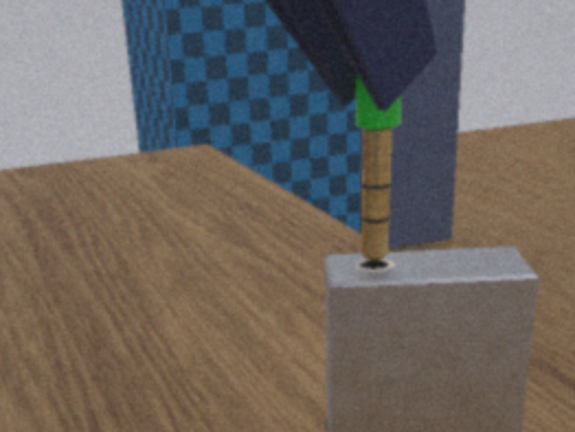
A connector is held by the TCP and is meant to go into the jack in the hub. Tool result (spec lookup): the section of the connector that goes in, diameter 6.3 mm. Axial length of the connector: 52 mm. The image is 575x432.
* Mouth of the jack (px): (374, 264)
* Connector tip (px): (374, 258)
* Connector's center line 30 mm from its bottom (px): (377, 124)
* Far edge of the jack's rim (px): (374, 260)
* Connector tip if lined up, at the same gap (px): (374, 258)
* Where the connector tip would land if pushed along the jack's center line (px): (374, 264)
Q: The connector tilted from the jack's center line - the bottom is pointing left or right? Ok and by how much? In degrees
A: Left, 1°
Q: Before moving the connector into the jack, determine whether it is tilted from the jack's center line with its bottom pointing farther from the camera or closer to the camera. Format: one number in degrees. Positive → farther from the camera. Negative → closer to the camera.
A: -1
